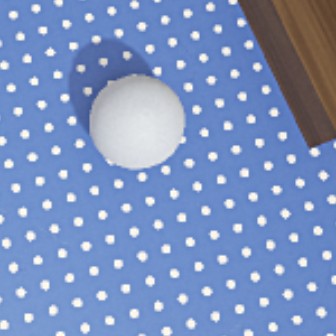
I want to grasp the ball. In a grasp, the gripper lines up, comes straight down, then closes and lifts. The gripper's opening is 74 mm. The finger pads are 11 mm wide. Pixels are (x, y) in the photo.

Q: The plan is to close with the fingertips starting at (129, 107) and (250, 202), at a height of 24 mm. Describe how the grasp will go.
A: A finger hits the ball on the way in.
